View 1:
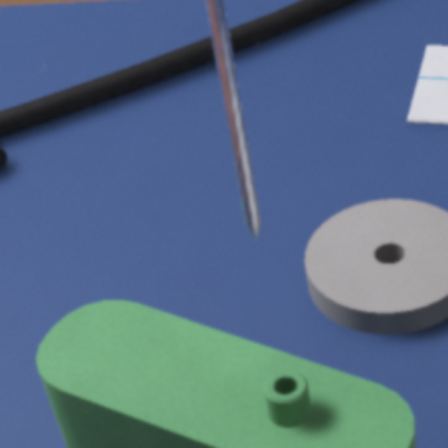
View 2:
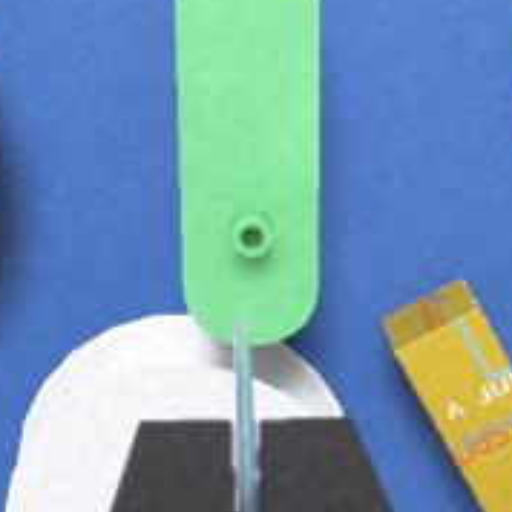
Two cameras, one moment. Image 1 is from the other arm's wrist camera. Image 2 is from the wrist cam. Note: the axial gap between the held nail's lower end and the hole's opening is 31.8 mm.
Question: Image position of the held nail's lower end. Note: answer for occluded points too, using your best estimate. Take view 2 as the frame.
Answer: (241, 315)
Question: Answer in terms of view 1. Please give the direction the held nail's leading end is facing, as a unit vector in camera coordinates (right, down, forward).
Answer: [0.05, 0.65, 0.76]
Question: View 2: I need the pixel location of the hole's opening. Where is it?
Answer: (252, 238)
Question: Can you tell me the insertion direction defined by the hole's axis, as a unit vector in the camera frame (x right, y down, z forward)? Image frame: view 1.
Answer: [0.05, 0.66, 0.75]
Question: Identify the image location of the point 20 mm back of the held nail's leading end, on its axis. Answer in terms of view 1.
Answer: (234, 118)
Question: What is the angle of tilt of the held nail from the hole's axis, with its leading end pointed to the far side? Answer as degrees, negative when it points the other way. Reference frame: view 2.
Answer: 0
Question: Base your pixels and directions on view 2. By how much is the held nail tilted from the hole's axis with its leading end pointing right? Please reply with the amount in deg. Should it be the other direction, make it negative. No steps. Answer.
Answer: 0
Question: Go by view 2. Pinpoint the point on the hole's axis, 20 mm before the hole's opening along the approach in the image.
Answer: (255, 279)
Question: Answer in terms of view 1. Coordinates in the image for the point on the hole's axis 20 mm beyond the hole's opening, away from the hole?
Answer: (269, 290)
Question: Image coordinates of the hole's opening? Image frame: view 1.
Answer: (285, 385)
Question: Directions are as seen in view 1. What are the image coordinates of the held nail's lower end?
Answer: (256, 239)
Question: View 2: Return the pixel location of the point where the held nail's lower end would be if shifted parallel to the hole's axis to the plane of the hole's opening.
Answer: (237, 244)
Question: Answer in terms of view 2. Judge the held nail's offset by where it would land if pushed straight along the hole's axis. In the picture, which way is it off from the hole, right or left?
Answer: left
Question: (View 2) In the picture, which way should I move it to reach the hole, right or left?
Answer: right
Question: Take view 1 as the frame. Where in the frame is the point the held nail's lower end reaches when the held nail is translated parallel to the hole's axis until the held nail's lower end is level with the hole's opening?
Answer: (283, 396)
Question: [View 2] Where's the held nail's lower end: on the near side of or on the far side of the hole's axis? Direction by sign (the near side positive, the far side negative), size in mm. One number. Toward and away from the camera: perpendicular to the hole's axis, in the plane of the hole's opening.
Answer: -0.8
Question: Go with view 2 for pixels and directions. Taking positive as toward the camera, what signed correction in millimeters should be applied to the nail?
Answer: +0.8 mm
